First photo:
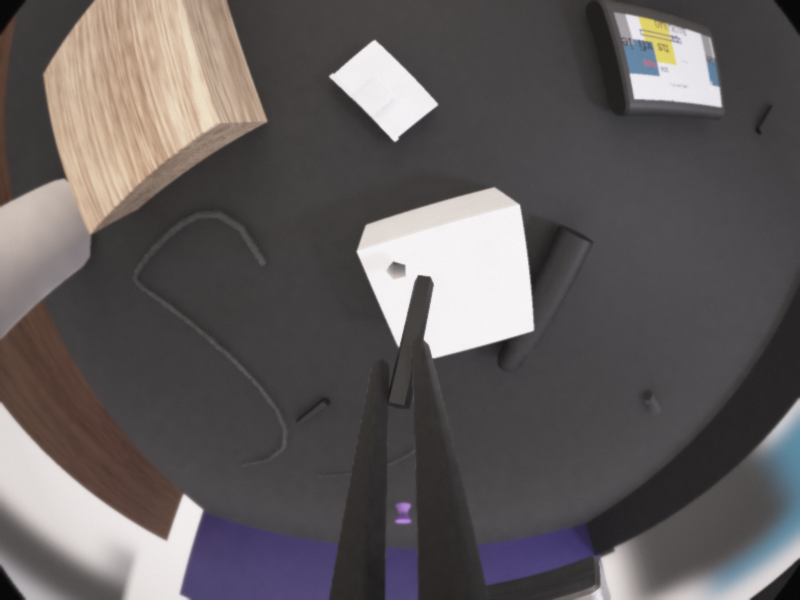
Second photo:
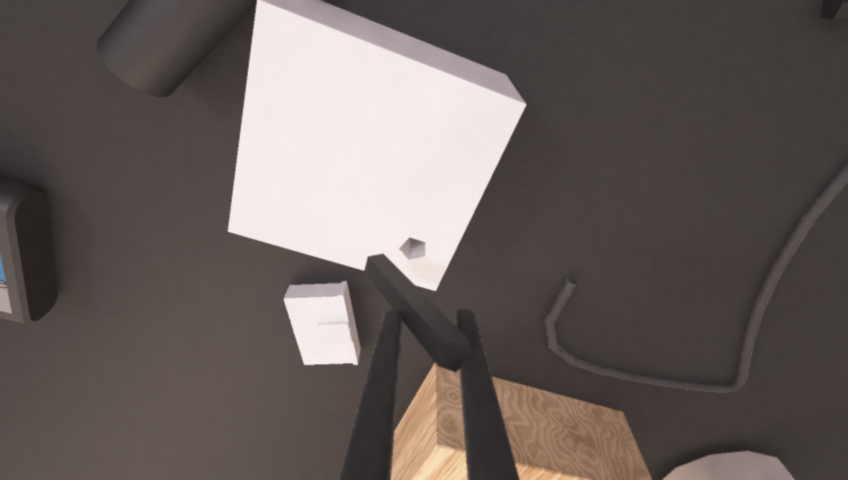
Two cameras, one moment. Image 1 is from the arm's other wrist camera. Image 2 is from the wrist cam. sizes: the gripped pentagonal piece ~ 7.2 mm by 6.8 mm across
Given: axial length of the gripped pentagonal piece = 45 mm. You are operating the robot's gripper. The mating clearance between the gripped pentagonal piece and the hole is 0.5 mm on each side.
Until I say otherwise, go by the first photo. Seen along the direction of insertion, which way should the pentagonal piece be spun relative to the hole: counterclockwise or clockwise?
It should be spun clockwise.

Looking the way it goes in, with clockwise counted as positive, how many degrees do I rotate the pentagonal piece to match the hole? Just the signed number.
+18

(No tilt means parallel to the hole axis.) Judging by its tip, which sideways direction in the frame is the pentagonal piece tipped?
Right

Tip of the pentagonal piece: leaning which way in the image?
Right

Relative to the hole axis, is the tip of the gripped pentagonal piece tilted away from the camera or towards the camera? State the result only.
Towards

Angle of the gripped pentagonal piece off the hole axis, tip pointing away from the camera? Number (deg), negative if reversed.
-25

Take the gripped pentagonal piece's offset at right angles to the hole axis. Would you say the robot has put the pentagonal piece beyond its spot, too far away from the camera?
No
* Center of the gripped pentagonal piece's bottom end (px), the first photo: (424, 280)
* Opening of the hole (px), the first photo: (396, 270)
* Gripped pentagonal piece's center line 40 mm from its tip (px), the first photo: (400, 390)
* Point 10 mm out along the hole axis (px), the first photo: (396, 283)
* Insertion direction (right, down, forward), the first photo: [0.00, -0.53, 0.85]
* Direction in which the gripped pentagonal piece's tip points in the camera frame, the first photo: [0.21, -0.83, 0.52]
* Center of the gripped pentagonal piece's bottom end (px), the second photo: (376, 265)
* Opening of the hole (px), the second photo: (413, 249)
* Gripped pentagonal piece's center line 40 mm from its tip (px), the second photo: (444, 341)
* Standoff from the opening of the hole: 13.3 mm
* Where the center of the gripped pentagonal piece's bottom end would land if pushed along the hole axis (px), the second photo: (381, 238)
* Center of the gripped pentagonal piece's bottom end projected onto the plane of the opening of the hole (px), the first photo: (421, 264)

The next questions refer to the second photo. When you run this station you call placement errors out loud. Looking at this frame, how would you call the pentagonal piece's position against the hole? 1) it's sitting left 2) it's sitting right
1

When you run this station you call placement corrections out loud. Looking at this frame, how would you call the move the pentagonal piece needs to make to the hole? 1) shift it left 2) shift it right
2
